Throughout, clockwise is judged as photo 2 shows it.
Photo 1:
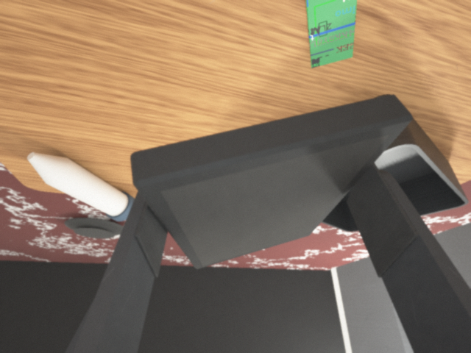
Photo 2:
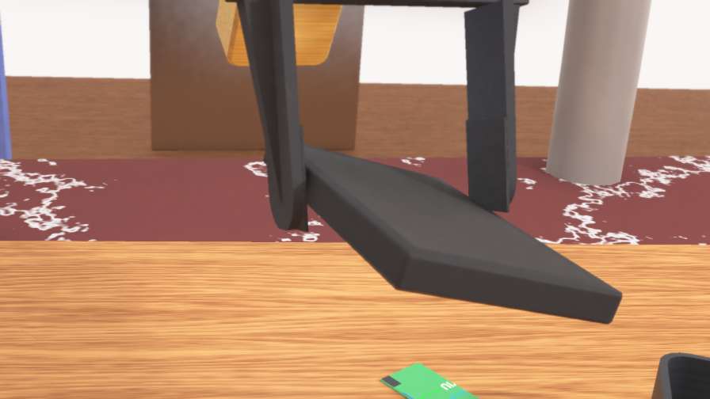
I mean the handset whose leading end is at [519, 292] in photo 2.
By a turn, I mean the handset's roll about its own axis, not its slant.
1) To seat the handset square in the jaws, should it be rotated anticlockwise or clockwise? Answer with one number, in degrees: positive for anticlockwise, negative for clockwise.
16
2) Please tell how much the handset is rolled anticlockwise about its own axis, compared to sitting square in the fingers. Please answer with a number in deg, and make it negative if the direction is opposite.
-16
